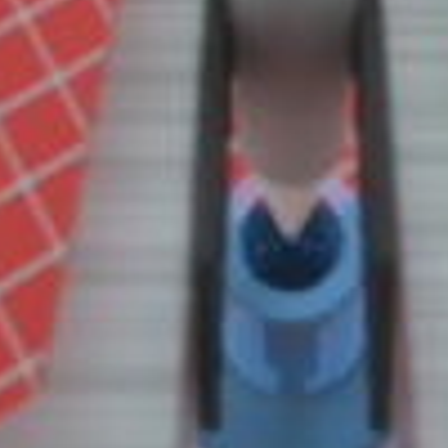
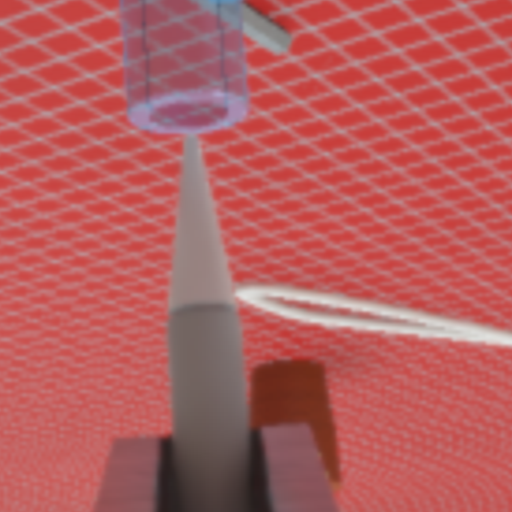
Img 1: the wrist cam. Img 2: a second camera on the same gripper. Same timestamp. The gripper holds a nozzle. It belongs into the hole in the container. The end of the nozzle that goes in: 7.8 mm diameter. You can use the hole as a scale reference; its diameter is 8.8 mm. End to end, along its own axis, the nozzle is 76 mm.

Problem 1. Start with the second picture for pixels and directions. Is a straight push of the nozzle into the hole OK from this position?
Yes. It's lined up and straight, so guide it straight in.
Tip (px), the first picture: (290, 226)
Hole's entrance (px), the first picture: (291, 239)
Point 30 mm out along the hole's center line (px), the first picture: (290, 99)
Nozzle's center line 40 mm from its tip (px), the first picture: (292, 28)
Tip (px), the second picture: (191, 138)
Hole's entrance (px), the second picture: (188, 115)
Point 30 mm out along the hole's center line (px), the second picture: (208, 375)
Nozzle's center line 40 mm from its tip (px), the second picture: (214, 491)
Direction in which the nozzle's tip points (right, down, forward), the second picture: [-0.07, -0.97, 0.22]
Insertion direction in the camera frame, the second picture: [-0.08, -0.97, 0.21]
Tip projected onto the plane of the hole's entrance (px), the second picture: (189, 115)
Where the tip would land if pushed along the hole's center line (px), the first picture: (290, 237)
